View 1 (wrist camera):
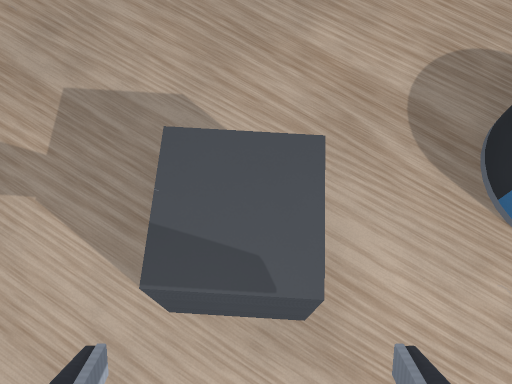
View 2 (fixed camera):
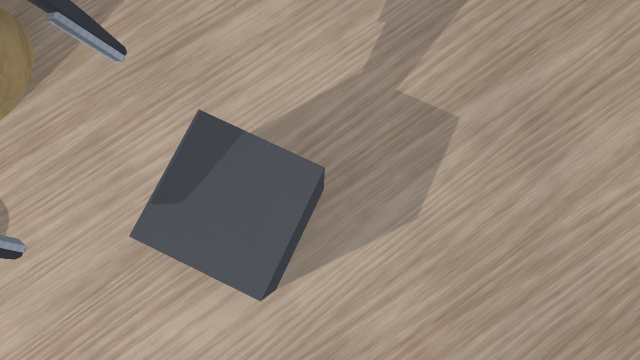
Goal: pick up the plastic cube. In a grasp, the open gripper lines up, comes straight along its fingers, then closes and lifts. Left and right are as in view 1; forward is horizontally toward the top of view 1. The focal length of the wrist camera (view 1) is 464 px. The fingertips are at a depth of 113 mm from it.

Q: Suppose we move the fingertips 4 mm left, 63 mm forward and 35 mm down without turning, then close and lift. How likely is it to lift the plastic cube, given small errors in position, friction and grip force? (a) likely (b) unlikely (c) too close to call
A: a

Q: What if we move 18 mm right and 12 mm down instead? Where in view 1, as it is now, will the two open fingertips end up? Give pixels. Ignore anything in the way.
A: (187, 360) and (445, 360)

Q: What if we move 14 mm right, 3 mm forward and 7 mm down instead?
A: (170, 348) and (436, 348)
